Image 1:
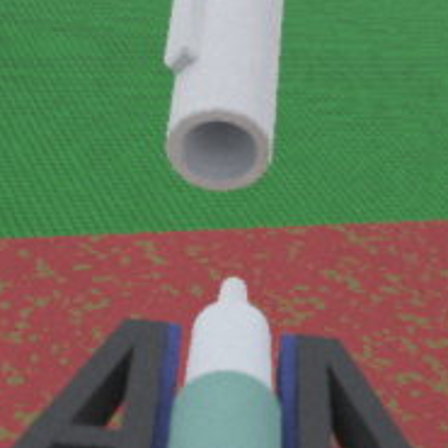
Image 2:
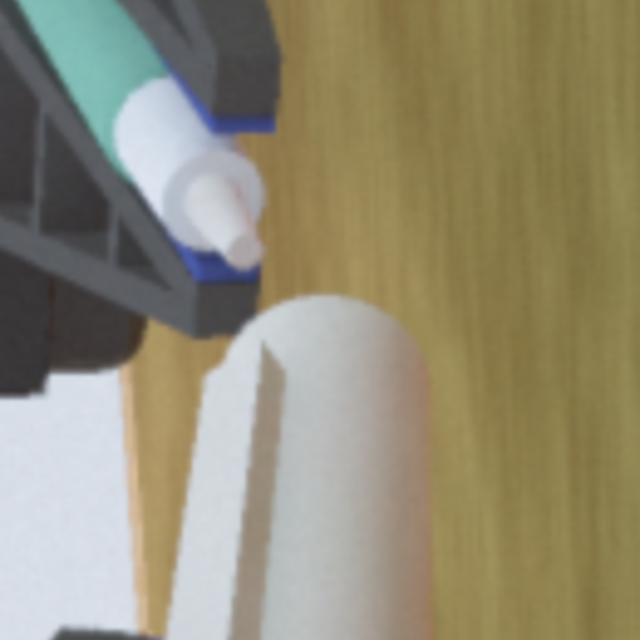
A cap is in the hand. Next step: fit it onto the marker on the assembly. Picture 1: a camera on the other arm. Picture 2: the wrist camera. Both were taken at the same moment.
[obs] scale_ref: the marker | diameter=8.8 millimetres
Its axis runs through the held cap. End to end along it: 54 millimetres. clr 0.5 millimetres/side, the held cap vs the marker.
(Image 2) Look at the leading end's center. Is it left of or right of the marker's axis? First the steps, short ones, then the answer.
Leading end at [324, 392], marker at [244, 251]
Gap along the axis ≈ 30.4 mm
Pushed straight on, it lands at [211, 212]
Its miss has a component of 34.1 px left
Scale that way ≈ 13.47 px/mm
Offset = 34.1 / 13.47 = 2.5 mm
Answer: left
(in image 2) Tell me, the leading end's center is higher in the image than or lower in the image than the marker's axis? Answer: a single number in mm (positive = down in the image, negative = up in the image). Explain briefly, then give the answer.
Leading end at [324, 392], marker at [244, 251]
Gap along the axis ≈ 30.4 mm
Pushed straight on, it lands at [211, 212]
Its miss has a component of 41.7 px up in the image
Scale that way ≈ 13.0 px/mm
Offset = 41.7 / 13.0 = 3.2 mm
Answer: -3.2
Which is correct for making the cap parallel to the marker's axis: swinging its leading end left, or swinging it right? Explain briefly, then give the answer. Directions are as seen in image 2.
Leading end at [324, 392]
30 mm back along its center line: [308, 624]
If it were straight, that would be at [470, 624]
The difference has a component of 155.9 px left
At about 17.58 px/mm, that's 155.9 / 17.58 = 8.9 mm
Its rear end leans asin(8.9 / 30) = 17° that way, so its leading end points right
Answer: left
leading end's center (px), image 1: [218, 151]
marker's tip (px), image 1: [233, 288]
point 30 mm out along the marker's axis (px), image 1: [240, 175]
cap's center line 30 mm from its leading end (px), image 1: [233, 11]
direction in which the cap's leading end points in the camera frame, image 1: [-0.10, 0.76, -0.64]
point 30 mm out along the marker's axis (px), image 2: [359, 431]
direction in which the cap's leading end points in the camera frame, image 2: [0.08, -0.54, 0.84]
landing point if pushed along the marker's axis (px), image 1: [208, 263]
